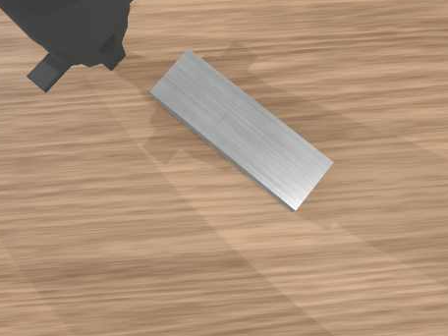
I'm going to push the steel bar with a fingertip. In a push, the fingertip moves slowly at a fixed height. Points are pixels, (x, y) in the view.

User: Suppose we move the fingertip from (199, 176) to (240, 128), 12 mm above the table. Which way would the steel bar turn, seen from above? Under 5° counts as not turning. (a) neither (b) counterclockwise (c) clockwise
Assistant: a
